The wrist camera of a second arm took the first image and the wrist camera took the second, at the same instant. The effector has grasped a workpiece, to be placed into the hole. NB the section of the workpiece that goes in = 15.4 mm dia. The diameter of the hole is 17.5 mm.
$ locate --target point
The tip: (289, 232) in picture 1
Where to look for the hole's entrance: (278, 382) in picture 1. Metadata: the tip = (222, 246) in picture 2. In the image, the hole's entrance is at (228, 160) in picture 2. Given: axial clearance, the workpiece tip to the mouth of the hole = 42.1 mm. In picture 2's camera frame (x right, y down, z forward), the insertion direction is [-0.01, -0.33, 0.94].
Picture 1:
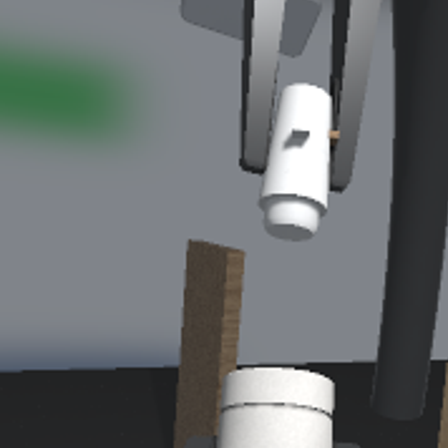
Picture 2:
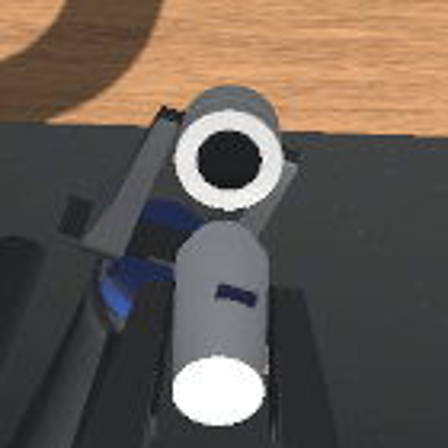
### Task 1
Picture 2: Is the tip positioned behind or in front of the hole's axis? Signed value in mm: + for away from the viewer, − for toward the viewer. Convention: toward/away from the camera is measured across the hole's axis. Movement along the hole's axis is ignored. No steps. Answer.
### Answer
+3

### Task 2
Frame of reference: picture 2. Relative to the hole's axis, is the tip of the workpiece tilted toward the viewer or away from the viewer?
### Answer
toward

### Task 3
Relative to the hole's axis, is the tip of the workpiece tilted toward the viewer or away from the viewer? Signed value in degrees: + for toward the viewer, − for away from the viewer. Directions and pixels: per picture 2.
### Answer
+7
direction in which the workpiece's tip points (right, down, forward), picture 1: [-0.10, 0.96, -0.28]
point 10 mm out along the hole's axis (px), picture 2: (228, 175)
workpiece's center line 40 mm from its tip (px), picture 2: (218, 380)
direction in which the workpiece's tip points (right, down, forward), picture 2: [-0.02, -0.45, 0.89]
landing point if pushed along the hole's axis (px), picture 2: (227, 170)
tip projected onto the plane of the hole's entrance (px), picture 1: (280, 379)
